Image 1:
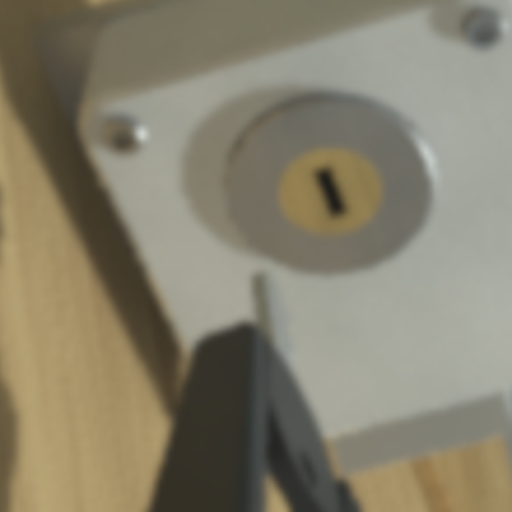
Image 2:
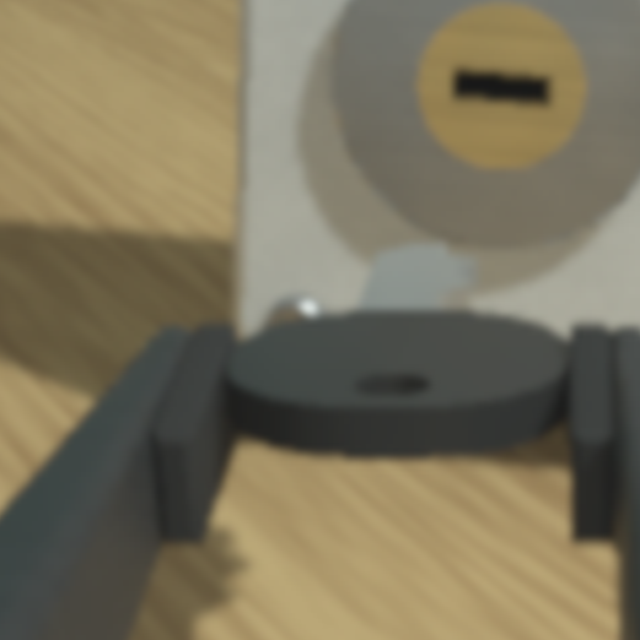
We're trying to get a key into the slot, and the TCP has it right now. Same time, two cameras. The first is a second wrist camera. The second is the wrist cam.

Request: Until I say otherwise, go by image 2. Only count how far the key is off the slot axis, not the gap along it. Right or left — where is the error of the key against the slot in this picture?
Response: Left

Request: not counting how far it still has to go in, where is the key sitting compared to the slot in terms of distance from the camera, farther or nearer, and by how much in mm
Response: farther, 7 mm

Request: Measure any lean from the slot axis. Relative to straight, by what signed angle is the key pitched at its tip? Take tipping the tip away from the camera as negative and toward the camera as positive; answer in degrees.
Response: -5°
